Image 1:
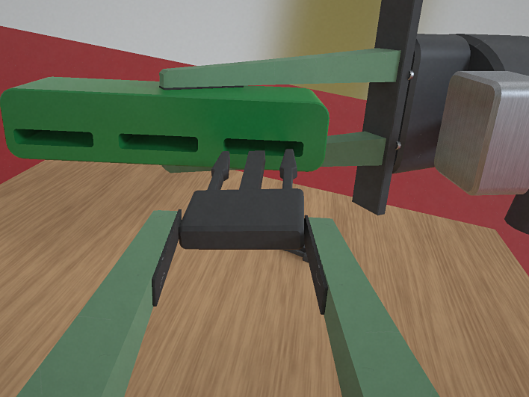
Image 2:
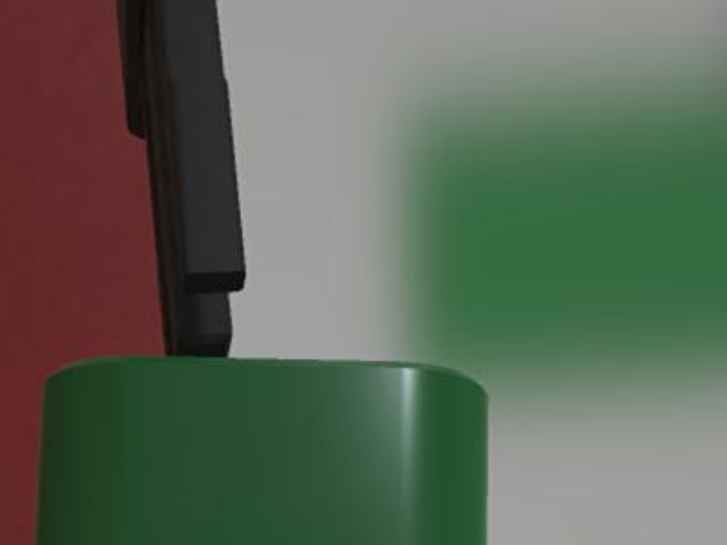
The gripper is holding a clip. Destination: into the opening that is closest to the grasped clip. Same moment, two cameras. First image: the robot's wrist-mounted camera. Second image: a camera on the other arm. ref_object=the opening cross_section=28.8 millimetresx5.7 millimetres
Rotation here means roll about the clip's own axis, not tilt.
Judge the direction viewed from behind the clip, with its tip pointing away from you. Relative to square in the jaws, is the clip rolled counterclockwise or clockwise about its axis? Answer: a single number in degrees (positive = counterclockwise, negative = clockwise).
7
